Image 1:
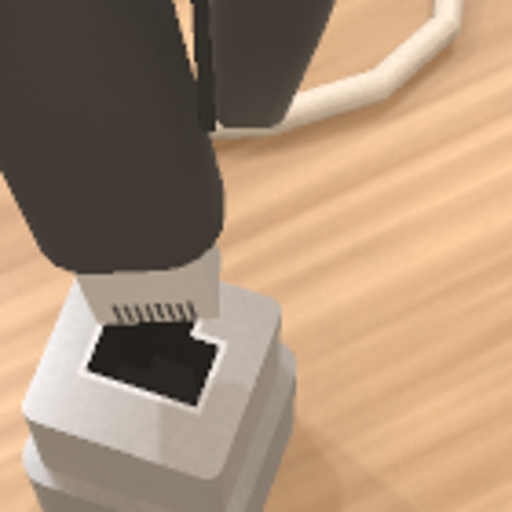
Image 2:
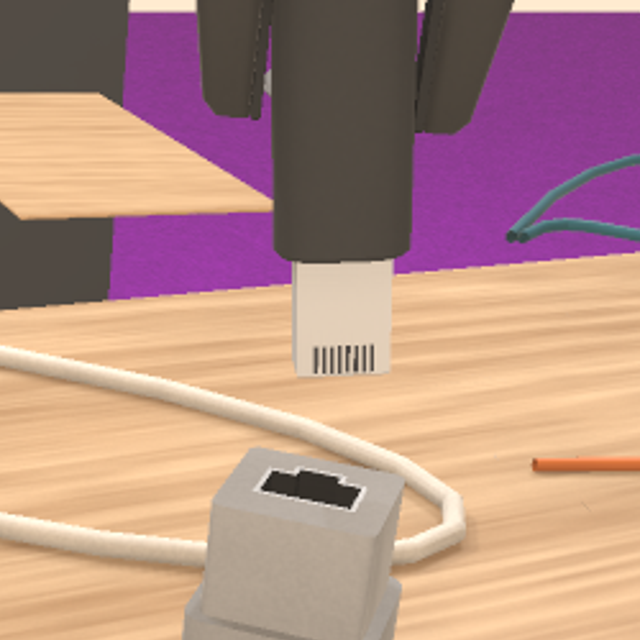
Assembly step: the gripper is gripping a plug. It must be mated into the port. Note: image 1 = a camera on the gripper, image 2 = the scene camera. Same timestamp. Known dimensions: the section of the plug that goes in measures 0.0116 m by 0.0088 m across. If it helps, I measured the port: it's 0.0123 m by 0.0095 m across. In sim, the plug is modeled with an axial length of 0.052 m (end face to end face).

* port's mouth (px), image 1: (152, 358)
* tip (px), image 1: (159, 291)
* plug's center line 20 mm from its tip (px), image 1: (119, 185)
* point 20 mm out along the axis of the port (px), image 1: (140, 278)
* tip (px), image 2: (340, 368)
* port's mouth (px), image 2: (310, 489)
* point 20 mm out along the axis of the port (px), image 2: (330, 344)
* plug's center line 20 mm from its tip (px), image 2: (342, 210)
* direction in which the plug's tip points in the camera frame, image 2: [0.03, 0.89, 0.45]
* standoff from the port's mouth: 17 mm
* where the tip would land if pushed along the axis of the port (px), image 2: (323, 490)
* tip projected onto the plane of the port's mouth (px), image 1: (168, 357)
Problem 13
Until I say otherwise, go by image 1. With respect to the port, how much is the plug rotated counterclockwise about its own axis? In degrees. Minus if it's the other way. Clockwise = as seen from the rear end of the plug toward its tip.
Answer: 20
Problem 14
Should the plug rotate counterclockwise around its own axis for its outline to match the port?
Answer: no
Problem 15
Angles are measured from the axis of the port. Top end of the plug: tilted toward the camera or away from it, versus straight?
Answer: Away
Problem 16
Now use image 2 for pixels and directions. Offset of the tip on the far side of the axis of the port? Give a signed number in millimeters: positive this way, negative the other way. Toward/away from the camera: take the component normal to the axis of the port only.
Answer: 0
